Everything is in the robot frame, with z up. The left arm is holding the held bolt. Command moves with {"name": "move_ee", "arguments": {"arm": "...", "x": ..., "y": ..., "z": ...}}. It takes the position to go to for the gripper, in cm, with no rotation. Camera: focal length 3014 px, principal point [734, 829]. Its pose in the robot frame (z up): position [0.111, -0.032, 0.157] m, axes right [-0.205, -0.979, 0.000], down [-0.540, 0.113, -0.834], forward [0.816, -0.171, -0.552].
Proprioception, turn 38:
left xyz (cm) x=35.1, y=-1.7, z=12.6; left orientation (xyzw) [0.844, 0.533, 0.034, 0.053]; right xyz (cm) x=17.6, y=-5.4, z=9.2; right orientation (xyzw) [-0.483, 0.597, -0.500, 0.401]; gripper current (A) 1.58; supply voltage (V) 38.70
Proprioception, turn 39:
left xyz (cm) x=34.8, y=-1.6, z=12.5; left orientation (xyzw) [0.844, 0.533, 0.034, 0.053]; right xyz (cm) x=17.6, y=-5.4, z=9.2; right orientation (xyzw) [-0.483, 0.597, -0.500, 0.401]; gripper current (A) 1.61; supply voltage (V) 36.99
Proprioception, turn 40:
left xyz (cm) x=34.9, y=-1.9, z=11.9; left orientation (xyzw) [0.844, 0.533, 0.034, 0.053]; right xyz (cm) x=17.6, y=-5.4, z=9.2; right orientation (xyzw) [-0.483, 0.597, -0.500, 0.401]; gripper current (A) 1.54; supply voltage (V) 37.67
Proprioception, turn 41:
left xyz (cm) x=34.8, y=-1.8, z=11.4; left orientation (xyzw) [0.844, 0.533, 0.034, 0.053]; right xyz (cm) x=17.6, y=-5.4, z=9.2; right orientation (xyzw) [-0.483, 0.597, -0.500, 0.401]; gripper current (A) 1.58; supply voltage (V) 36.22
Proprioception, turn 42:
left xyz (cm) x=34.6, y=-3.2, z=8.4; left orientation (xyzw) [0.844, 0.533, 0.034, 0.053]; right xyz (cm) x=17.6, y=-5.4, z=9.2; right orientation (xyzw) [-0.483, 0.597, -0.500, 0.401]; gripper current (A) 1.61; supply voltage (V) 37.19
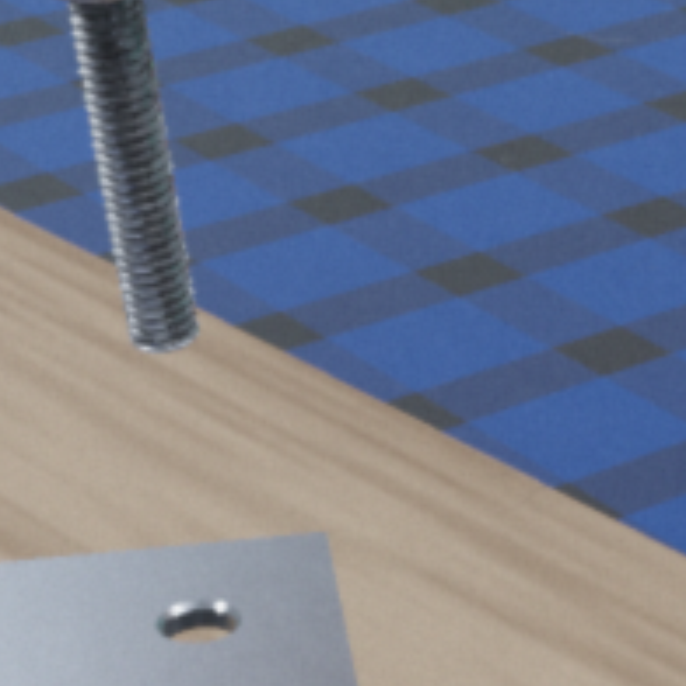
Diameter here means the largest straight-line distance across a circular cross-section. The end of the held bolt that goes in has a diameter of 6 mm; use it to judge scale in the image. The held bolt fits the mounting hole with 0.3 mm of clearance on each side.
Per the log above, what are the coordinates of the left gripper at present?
x=34.6, y=-3.2, z=8.4
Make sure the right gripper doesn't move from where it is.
{"name": "move_ee", "arguments": {"arm": "right", "x": 17.6, "y": -5.4, "z": 9.2}}
